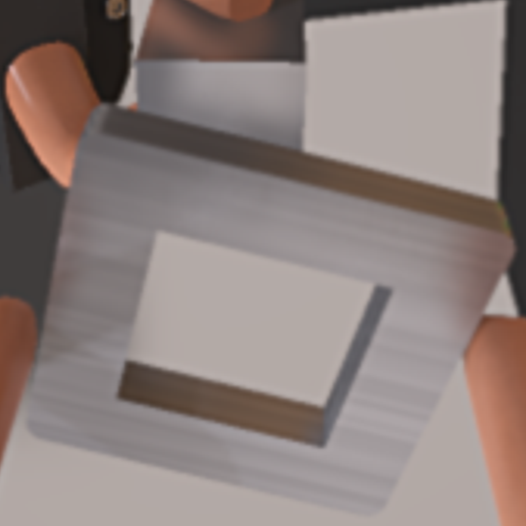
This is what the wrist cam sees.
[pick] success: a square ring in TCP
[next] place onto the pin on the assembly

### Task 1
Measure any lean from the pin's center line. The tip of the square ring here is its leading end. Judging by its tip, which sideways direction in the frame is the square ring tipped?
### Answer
Right
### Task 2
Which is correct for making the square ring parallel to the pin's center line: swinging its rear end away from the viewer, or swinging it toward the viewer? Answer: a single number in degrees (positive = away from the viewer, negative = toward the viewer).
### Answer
1
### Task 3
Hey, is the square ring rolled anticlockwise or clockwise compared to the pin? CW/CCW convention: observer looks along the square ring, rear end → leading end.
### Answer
clockwise
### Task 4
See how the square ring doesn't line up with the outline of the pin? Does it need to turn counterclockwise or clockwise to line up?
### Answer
counterclockwise
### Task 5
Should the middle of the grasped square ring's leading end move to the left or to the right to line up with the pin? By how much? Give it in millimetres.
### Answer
left, 4.3 mm
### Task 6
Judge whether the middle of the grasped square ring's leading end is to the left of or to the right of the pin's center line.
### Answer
right
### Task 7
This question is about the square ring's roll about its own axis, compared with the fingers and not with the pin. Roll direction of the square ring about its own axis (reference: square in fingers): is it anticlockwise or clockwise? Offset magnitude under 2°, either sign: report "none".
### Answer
clockwise
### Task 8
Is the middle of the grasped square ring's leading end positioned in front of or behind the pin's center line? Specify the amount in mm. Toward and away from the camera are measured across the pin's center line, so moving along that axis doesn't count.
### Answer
behind, 3.9 mm
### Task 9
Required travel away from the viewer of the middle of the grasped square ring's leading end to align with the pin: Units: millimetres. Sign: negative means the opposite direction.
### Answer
-3.9
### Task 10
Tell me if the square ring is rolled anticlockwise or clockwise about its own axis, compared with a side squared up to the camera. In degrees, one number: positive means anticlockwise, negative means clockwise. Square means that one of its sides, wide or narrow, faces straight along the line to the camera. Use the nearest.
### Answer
-10
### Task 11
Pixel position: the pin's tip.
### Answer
(220, 136)
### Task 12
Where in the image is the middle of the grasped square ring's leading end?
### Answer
(250, 307)
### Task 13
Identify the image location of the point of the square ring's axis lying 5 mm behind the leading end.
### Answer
(246, 344)
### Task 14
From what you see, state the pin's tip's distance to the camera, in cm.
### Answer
10.7 cm
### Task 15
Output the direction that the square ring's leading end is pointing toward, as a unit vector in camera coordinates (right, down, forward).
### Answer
[0.10, -0.50, 0.86]
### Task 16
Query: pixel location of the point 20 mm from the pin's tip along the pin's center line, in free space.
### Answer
(210, 241)
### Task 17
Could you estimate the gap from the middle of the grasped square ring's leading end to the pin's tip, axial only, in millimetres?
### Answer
24.8 mm
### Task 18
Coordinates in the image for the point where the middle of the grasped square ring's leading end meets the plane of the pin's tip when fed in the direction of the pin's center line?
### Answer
(255, 166)
